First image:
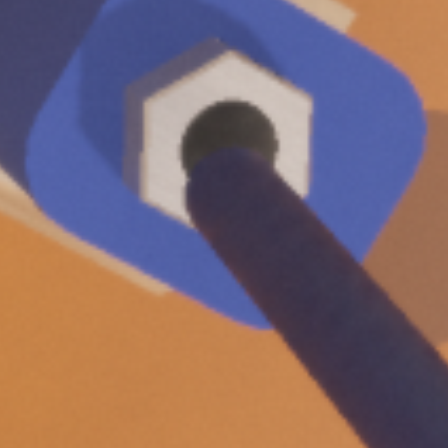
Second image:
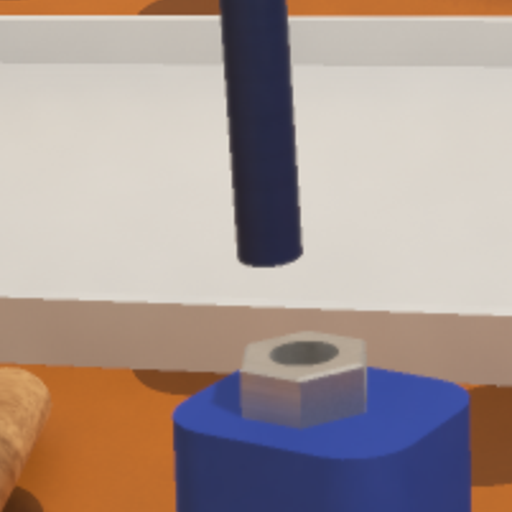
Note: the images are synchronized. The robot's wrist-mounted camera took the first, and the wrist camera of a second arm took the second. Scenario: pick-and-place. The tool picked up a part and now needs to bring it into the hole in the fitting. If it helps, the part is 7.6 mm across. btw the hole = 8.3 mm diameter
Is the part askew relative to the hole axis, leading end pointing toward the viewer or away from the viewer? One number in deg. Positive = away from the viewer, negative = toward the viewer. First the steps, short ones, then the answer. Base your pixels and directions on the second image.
If it were straight, the part would be seen about 72° from end-on
It's seen about 68° from end-on
Its rear end leans 72 - 68 = 4° toward the viewer, so its leading end points away from the viewer
=> 4

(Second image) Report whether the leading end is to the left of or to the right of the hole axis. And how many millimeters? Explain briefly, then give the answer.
Leading end at (270, 254), hole at (303, 353)
Gap along the axis ≈ 12.4 mm
Pushed straight in, it lands at (273, 356)
Its miss has a component of 30.4 px to the left
Scale that way ≈ 8.55 px/mm
Offset = 30.4 / 8.55 = 3.6 mm
=> left, 3.6 mm

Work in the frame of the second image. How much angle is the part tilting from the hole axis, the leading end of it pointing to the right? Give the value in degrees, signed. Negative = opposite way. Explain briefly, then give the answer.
Leading end at (270, 254)
20 mm back along its center line: (259, 92)
If it were straight, that would be at (264, 88)
The difference has a component of 5.2 px to the left
At about 8.76 px/mm, that's 5.2 / 8.76 = 0.6 mm
Its rear end leans asin(0.6 / 20) = 2° that way, so its leading end points to the right
=> 2

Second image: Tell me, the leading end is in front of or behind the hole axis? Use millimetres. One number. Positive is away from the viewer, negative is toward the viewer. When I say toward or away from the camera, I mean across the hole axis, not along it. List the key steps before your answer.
The second image: leading end at (270, 254), hole at (303, 353)
The first image: leading end at (231, 193), hole at (229, 149)
Let g be the gap along the axis, d the offset away from the second image's camera, and s the offset to the right in the second image
s ≈ -3.6 mm
In the second image it looks 11.5 mm out along the axis: 0.94 g + 0.34 d = 11.5
In the first image it looks 2.2 mm out along the axis: 0.36 g - 0.63 d + 0.69 s = 2.2
Solving: g = 12.4 mm, d = -0.4 mm
=> -0.4
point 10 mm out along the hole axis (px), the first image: (265, 177)
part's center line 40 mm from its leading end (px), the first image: (390, 384)
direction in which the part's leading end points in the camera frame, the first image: [-0.38, -0.32, 0.87]
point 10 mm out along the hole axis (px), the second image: (301, 272)
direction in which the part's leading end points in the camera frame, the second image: [0.03, 0.97, 0.23]
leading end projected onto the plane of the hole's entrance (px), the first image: (187, 157)

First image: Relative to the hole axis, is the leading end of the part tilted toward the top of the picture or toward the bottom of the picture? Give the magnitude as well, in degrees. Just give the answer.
up, 5°
